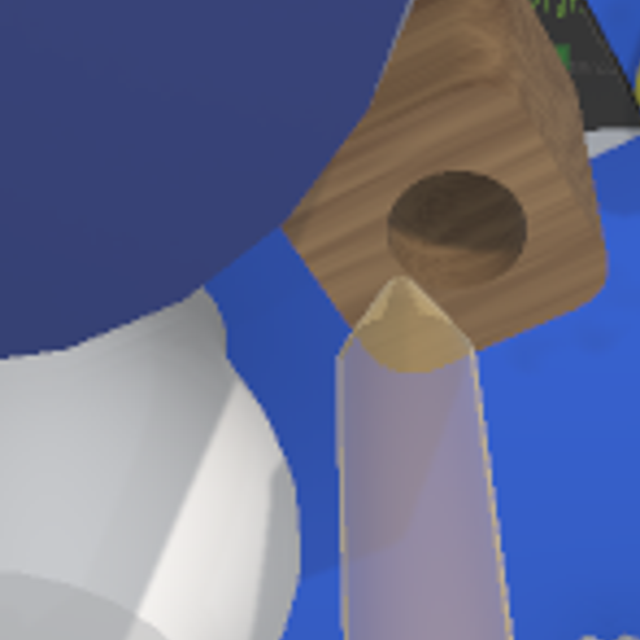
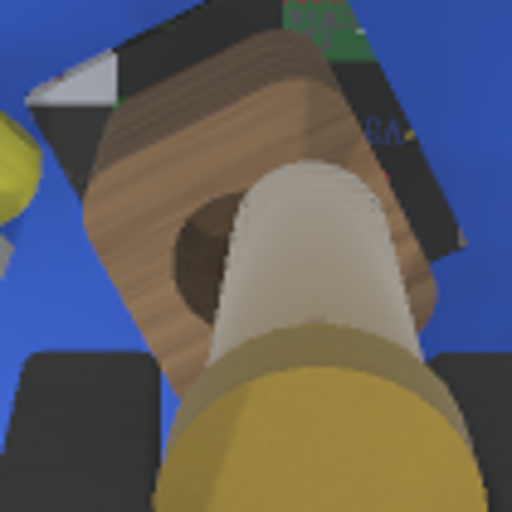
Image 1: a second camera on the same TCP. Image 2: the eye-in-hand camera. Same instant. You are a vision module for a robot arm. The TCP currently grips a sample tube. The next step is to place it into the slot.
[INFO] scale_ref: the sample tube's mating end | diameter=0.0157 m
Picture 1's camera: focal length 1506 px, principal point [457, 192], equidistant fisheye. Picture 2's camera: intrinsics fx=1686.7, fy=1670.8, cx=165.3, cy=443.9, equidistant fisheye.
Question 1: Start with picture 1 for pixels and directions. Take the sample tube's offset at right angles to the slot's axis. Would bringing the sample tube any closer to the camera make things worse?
No

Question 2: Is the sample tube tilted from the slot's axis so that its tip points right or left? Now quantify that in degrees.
Left, 3°

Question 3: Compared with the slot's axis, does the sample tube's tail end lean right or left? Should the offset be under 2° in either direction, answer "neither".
Right

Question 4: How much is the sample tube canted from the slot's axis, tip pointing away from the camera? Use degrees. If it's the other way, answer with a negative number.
-3

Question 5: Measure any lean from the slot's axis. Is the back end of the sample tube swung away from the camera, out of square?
Yes
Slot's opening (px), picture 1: [456, 231]
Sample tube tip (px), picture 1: [400, 290]
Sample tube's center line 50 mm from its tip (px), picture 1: [426, 617]
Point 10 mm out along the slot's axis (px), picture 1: [458, 280]
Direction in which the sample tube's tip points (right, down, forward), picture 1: [-0.08, -0.56, 0.82]
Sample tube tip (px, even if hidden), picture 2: [309, 211]
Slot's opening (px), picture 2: [246, 263]
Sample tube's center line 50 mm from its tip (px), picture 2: [313, 328]
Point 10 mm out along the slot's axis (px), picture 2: [249, 288]
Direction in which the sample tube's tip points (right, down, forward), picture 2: [0.08, -0.32, 0.94]
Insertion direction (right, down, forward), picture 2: [0.02, -0.37, 0.93]
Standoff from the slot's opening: 2.3 mm
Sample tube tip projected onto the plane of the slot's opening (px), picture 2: [308, 206]
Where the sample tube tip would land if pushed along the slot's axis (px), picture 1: [401, 279]
